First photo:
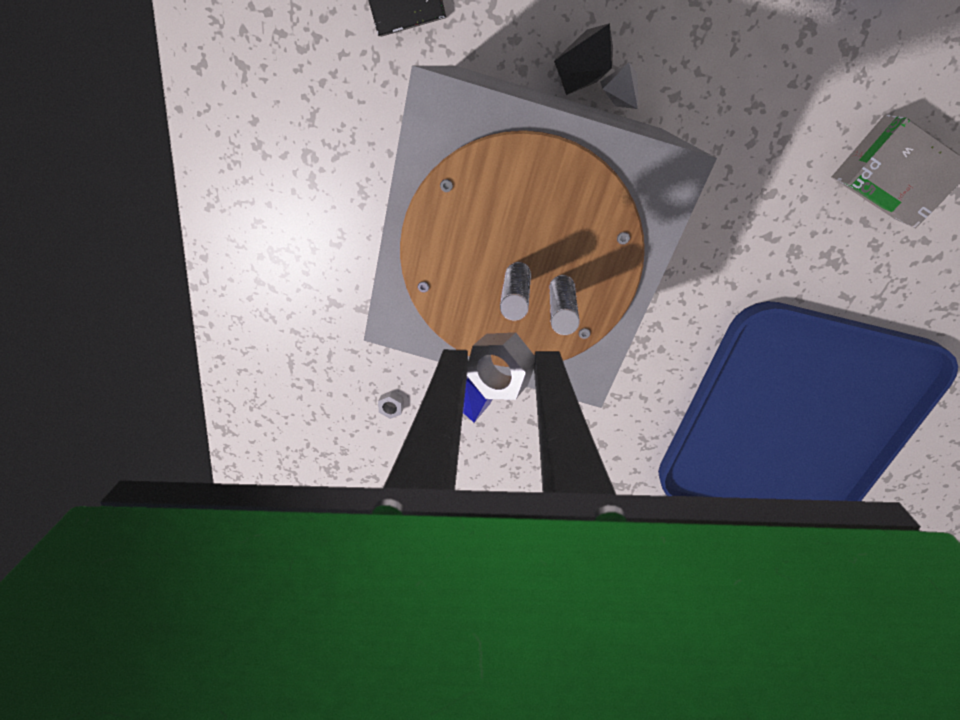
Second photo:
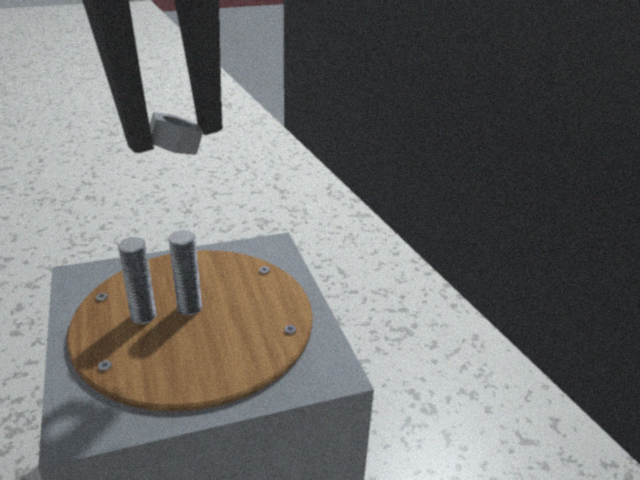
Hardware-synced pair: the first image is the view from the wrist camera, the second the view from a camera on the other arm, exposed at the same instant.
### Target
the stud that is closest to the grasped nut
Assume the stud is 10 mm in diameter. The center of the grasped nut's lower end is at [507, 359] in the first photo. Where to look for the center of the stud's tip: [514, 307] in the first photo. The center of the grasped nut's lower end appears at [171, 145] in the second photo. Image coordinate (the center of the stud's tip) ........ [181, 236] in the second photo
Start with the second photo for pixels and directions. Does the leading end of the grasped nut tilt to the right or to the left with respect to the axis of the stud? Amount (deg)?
left, 21°

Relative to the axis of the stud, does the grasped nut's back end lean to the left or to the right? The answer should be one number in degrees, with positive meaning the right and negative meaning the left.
21

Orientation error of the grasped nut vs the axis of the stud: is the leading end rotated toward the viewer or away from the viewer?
toward

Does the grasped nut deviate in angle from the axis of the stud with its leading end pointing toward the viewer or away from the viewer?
toward

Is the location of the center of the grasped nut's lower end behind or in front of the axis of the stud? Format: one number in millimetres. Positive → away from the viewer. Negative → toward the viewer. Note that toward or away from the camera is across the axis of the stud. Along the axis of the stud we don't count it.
-0.2

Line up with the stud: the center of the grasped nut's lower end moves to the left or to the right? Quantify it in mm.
0.0 mm

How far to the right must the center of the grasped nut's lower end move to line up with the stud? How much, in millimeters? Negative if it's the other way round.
0.0
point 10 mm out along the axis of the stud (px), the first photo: [512, 320]
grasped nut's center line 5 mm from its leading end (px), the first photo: [499, 366]
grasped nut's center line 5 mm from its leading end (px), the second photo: [175, 131]
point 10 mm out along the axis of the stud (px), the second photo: [179, 213]
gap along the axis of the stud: 36.7 mm
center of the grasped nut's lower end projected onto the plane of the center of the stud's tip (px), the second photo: [181, 236]
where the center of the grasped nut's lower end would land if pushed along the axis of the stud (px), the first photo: [514, 307]
